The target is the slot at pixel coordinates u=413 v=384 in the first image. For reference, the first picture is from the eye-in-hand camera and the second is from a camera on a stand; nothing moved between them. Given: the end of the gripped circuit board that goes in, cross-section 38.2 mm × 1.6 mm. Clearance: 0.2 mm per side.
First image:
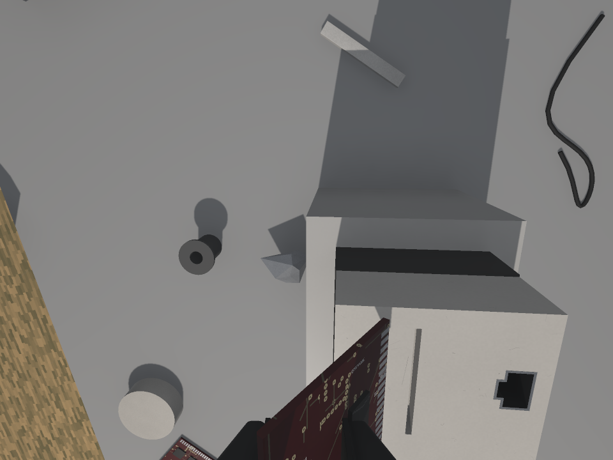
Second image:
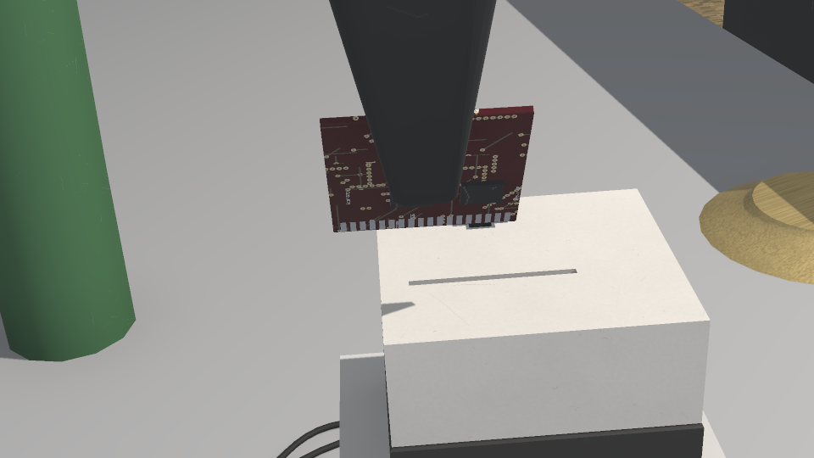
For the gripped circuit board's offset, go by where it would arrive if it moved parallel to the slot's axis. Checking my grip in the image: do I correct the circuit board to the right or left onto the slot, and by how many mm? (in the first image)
Right, 8.3 mm
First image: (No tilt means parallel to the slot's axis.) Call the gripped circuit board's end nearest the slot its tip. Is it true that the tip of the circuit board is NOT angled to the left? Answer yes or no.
yes
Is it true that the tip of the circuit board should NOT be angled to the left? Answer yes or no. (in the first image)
no
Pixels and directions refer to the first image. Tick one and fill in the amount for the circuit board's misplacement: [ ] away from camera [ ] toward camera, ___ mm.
Toward camera, 18.2 mm
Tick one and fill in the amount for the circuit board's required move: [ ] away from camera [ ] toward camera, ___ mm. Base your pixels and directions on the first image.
Away from camera, 18.2 mm
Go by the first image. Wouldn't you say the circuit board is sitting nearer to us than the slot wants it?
Yes
